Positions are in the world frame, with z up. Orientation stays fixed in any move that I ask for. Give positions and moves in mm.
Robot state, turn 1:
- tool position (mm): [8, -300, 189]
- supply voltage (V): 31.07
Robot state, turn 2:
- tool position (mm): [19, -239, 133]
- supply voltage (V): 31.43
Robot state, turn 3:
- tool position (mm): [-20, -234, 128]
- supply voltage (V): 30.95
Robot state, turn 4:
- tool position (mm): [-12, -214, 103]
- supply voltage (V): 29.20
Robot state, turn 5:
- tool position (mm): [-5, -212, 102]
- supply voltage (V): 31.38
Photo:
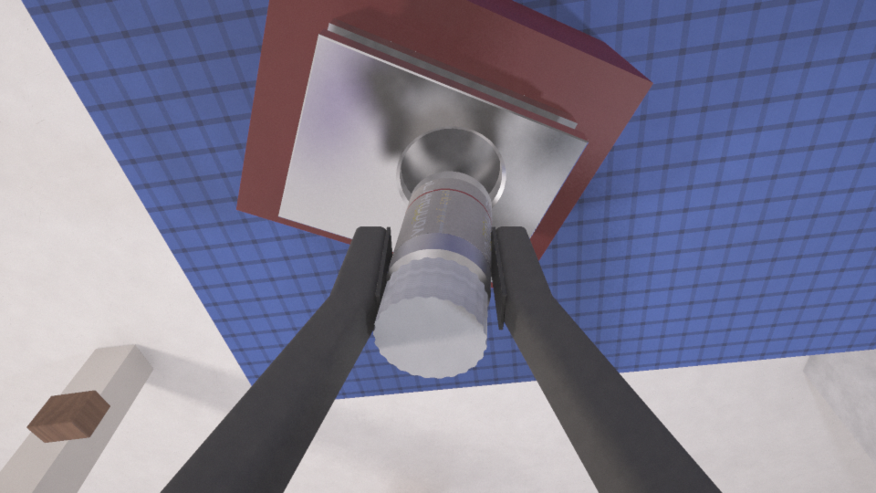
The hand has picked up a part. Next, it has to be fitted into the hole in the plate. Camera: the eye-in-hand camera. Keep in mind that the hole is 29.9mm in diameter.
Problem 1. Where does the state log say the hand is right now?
[-5, -212, 102]

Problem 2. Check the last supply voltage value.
31.38 V

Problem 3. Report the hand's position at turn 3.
[-20, -234, 128]

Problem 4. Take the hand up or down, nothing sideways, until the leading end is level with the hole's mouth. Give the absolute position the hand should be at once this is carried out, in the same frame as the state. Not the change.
[-5, -212, 93]

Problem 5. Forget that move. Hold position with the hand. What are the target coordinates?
[-5, -212, 102]
